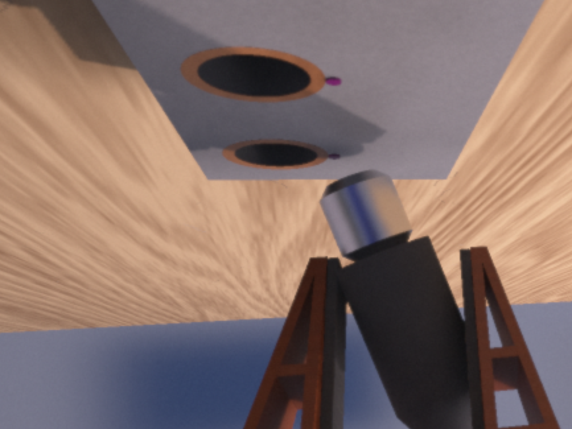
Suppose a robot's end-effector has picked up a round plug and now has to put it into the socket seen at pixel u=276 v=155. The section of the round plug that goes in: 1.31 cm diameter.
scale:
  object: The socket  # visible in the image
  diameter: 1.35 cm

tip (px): [351, 179]
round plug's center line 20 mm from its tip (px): [395, 285]
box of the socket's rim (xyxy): [234, 142, 317, 166]
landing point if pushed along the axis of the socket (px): [349, 151]
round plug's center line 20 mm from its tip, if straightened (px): [357, 292]
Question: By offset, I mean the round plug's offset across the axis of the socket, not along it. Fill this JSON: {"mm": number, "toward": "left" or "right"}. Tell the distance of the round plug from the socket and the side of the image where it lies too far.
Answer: {"mm": 12.0, "toward": "right"}
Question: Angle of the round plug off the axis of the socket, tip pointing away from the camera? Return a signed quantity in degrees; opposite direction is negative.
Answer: -5
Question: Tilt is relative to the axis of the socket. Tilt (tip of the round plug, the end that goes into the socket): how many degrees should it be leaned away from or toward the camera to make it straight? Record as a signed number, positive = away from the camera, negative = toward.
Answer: 5°
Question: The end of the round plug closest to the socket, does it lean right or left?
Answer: It leans left.
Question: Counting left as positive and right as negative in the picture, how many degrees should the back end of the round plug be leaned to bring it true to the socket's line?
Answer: 19°
